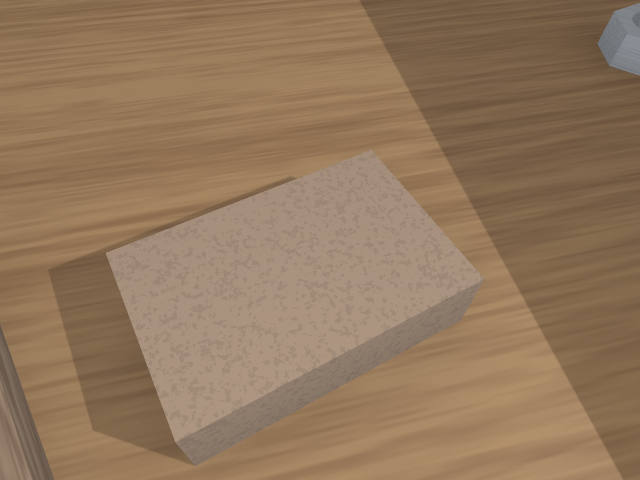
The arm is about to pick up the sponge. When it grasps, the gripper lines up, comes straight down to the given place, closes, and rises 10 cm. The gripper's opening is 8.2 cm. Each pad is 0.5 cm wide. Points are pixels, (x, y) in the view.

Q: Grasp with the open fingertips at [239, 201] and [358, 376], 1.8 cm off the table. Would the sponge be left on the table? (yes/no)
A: no
